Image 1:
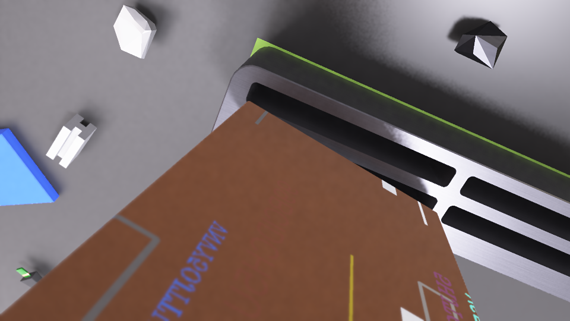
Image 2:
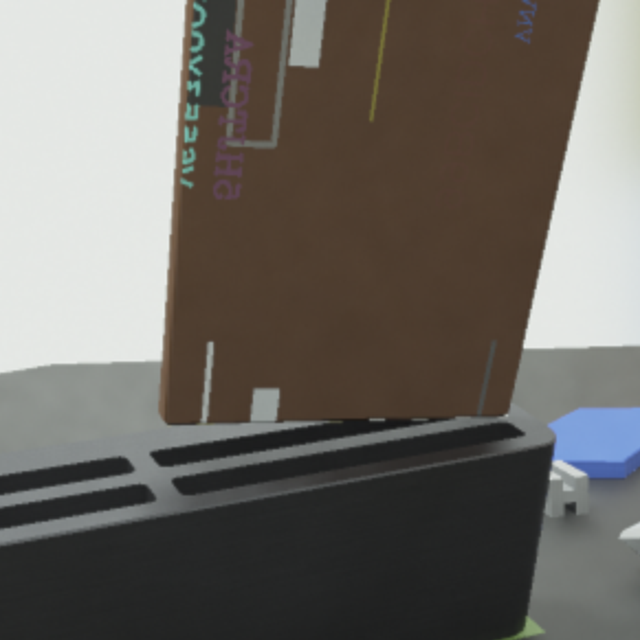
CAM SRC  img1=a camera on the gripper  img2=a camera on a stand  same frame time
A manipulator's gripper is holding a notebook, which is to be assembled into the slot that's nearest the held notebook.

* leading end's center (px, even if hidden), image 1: [339, 163]
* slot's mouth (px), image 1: [336, 167]
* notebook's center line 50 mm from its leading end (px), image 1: [332, 228]
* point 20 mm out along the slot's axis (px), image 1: [338, 189]
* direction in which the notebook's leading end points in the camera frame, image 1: [0.16, -0.33, 0.93]
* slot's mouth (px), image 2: [328, 431]
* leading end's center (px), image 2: [339, 416]
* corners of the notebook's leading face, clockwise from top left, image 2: [160, 416], [495, 408], [505, 417], [165, 425]
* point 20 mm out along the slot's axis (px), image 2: [333, 348]
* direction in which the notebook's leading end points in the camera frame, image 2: [-0.10, 0.88, 0.47]
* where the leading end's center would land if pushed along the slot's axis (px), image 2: [338, 436]
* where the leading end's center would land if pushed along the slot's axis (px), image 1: [338, 158]
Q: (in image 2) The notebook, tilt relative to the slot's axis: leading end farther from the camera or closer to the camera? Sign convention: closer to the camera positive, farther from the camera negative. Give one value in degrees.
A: 1.7
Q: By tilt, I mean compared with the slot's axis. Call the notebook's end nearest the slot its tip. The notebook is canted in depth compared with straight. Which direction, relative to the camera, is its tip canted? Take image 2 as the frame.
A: Toward the camera
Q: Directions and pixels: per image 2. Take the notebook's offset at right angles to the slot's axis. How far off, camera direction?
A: 2.8 mm too close to the camera.
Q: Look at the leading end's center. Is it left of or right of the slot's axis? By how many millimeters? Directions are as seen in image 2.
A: right, 2.2 mm
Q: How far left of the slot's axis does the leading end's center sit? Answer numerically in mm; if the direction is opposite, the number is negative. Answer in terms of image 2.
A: -2.2
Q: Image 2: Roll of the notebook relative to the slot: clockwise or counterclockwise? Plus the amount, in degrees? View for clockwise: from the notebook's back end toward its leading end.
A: clockwise, 6.5°
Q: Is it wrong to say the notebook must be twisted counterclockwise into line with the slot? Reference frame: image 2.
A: No
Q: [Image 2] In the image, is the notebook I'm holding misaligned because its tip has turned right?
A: No
